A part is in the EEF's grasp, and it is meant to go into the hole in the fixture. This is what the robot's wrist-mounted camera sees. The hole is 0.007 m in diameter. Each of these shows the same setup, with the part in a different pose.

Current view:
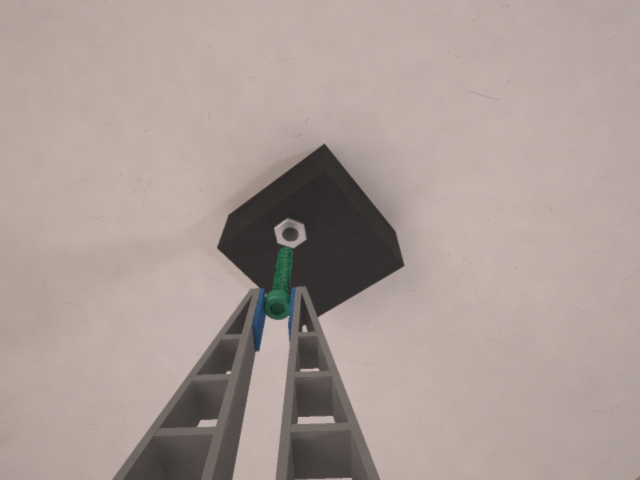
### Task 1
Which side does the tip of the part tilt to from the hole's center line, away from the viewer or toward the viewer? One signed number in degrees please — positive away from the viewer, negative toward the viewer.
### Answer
7
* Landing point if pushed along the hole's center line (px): (287, 241)

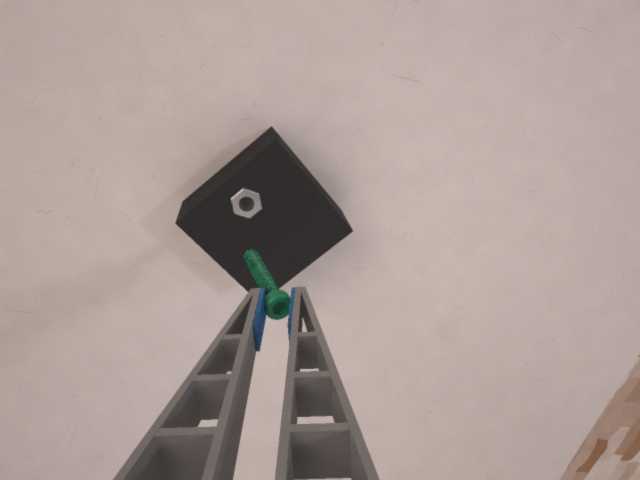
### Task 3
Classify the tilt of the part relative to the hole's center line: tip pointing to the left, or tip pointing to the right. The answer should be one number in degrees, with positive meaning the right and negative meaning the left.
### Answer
-12
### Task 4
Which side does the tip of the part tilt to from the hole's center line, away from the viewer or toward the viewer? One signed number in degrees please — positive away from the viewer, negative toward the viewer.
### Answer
0
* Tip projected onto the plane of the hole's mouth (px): (249, 228)

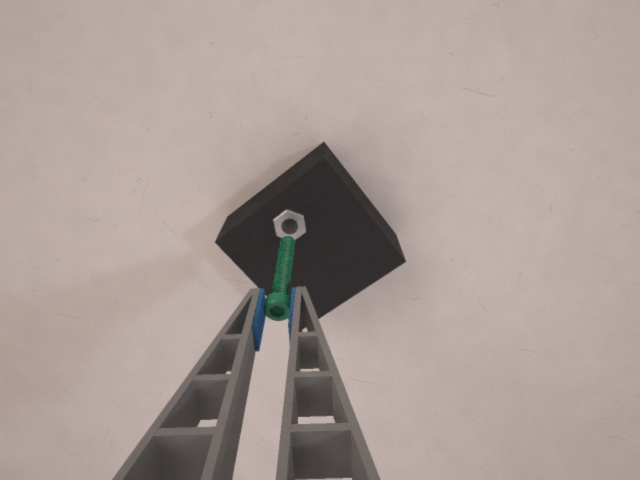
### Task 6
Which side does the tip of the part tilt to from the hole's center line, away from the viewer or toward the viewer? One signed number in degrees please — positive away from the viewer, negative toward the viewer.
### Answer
-9
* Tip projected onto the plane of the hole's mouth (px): (289, 233)

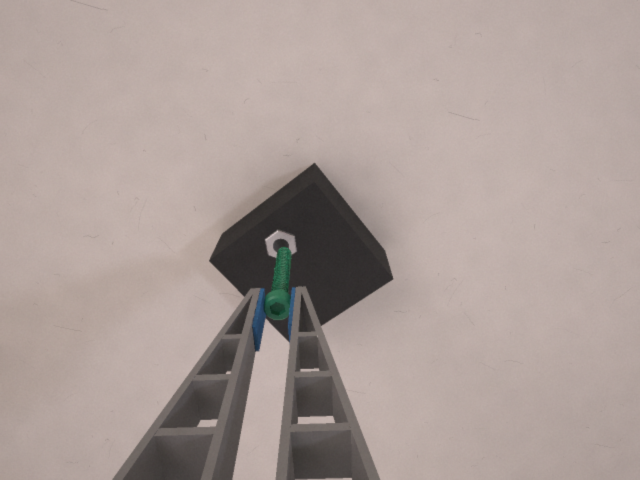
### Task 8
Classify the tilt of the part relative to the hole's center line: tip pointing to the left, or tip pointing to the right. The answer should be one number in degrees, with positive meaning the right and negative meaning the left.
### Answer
-1
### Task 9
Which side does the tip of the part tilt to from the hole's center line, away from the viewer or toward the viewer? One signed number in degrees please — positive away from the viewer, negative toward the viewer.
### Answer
0
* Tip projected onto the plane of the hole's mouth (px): (286, 242)
